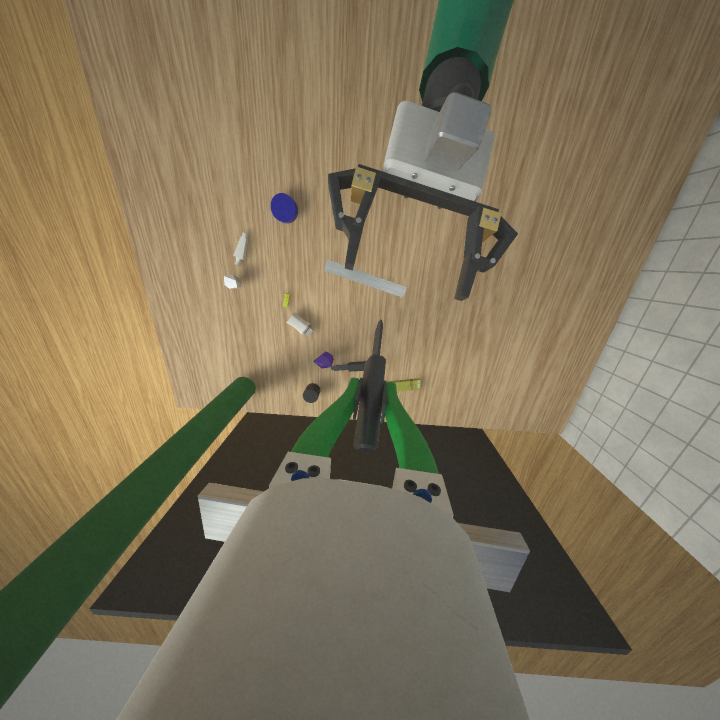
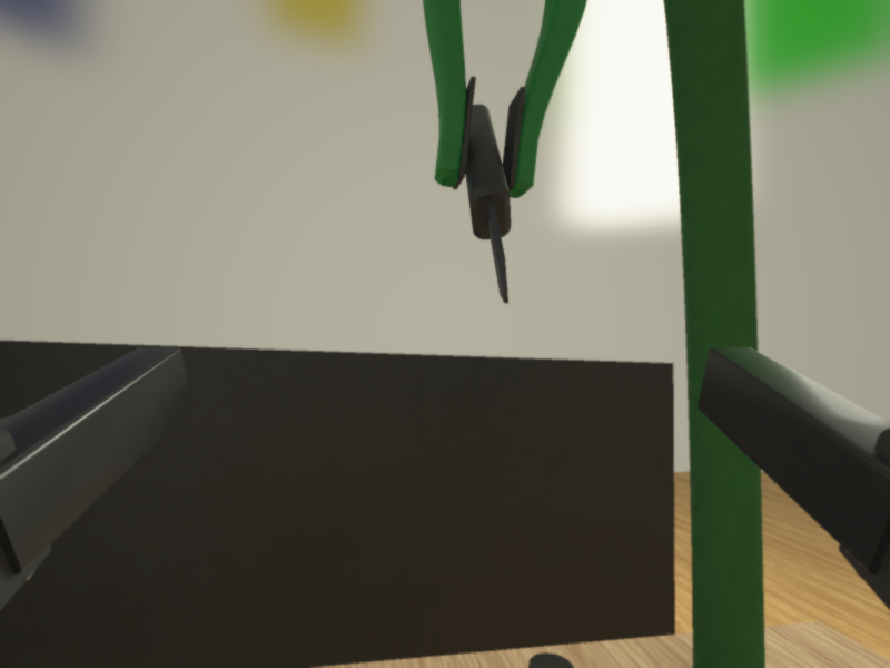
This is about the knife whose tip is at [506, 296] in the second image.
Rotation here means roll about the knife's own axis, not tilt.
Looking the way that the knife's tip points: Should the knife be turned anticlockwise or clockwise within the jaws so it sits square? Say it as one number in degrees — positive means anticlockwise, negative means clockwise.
+19
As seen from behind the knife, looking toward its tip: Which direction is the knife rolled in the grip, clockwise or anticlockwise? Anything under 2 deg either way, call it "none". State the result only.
clockwise
